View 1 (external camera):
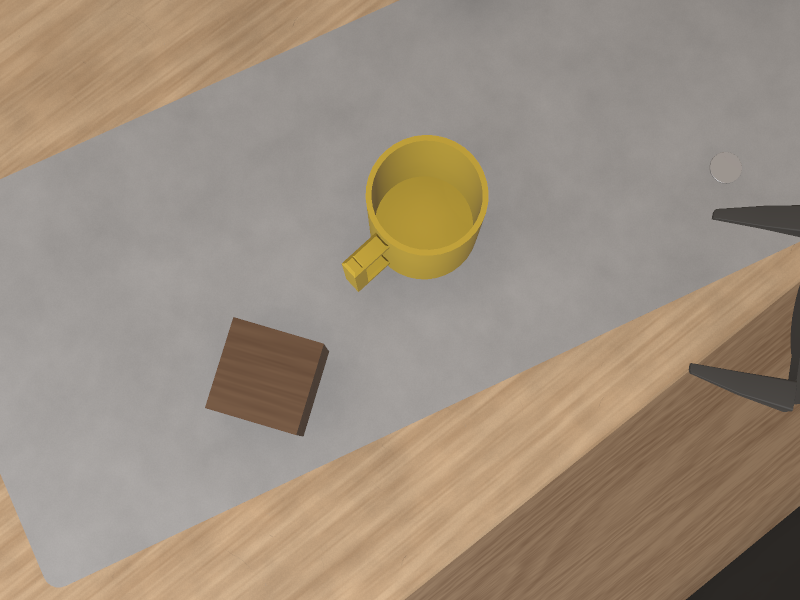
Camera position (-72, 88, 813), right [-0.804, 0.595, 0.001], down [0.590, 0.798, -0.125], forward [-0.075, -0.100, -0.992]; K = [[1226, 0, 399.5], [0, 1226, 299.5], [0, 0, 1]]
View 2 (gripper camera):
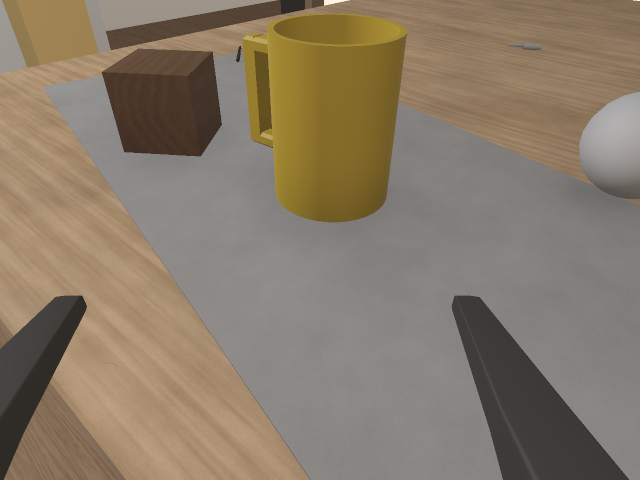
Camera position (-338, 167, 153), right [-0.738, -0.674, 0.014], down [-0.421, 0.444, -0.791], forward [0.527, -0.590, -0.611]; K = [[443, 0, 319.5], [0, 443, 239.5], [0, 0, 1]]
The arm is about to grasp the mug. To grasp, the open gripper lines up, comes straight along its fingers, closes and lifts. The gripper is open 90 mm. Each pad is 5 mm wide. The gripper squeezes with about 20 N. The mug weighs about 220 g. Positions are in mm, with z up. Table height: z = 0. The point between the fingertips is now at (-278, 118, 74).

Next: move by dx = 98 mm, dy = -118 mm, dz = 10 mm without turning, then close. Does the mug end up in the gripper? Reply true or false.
false

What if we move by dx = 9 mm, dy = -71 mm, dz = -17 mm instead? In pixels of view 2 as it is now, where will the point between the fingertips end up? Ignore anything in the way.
(397, 221)

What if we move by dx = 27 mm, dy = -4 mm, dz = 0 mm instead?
(215, 246)
